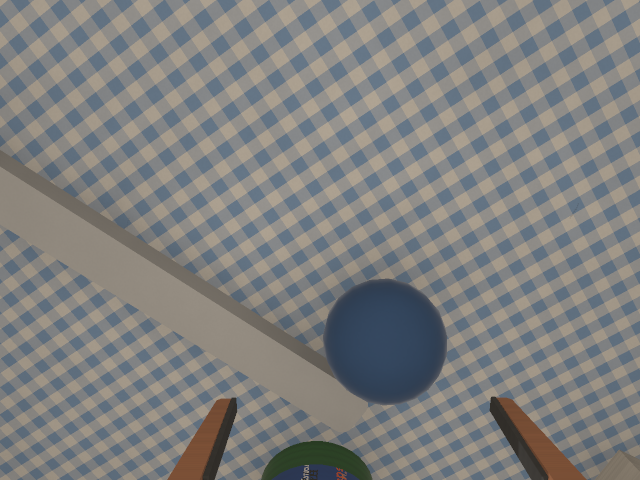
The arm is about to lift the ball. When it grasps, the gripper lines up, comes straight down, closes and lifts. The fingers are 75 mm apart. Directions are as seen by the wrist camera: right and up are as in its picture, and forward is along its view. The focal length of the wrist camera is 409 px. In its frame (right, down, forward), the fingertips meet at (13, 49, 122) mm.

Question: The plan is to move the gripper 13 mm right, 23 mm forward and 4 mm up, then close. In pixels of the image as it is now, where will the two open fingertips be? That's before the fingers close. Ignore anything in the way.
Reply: (286, 367) and (498, 366)

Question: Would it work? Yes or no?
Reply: No
